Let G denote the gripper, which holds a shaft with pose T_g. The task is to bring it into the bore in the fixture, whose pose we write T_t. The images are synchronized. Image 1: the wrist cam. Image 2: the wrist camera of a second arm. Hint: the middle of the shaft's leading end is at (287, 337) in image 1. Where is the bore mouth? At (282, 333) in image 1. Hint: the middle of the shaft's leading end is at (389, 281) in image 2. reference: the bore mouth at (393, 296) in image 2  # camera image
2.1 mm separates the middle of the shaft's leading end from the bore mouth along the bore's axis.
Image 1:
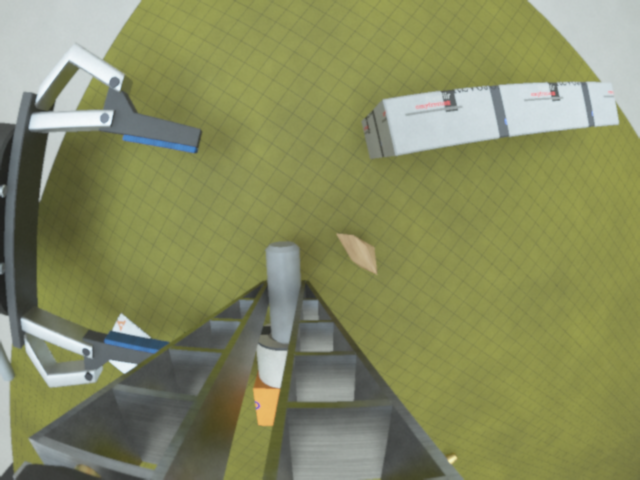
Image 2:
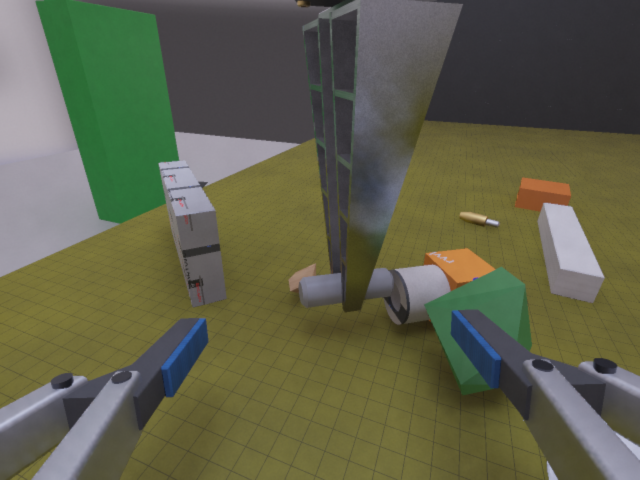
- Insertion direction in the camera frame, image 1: [0.01, 0.97, 0.23]
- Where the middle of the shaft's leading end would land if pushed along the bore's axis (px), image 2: (393, 281)
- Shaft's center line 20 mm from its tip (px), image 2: (353, 286)
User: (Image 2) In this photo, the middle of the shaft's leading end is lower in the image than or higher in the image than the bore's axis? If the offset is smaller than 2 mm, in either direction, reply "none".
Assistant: Higher
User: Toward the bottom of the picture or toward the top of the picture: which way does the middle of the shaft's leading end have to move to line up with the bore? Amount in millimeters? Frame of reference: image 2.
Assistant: Down, 8.2 mm
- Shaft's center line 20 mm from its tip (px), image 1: (285, 300)
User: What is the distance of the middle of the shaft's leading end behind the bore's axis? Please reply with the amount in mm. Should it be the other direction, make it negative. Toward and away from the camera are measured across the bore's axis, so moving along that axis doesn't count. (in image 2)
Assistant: -2.3
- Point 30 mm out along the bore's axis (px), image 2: (339, 304)
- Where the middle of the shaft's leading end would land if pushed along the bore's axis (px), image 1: (287, 341)
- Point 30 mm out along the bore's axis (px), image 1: (280, 279)
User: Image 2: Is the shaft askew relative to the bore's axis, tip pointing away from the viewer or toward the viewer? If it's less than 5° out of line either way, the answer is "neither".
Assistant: neither
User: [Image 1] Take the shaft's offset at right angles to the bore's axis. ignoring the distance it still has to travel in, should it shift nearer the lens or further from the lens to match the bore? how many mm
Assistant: further from the lens, 8.2 mm
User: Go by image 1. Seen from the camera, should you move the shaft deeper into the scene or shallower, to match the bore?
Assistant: Deeper
